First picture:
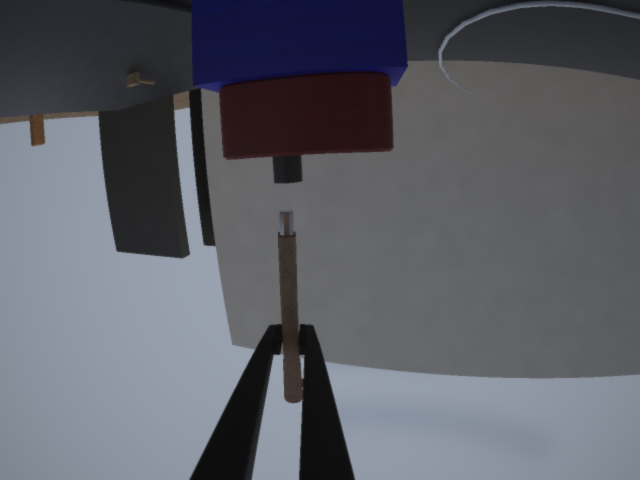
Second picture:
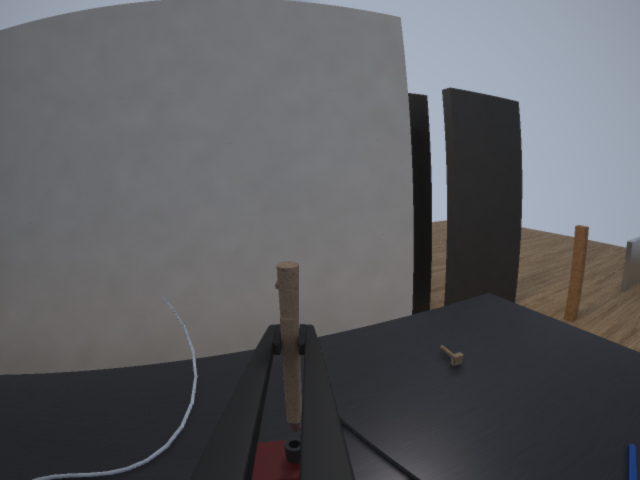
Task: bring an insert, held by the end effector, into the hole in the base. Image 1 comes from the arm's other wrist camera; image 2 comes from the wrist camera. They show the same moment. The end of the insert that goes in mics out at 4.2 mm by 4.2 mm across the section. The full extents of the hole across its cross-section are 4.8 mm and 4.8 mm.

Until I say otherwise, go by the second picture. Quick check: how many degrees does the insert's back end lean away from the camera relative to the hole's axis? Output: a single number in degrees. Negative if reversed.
-3

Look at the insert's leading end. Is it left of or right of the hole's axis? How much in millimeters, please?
Right, 1 mm

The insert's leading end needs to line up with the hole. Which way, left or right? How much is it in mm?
Left, 1 mm

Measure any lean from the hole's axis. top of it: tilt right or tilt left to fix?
left
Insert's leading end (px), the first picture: (286, 210)
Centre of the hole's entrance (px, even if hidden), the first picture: (288, 181)
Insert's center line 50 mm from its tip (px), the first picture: (291, 352)
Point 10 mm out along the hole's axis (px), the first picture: (290, 214)
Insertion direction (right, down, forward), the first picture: [-0.05, -0.96, -0.28]
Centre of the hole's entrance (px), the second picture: (294, 443)
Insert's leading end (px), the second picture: (295, 428)
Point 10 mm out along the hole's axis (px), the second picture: (292, 427)
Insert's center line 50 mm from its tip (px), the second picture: (289, 322)
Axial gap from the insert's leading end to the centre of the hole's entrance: 9 mm
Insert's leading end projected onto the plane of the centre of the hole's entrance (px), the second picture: (297, 443)
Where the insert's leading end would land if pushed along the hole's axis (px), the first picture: (284, 181)
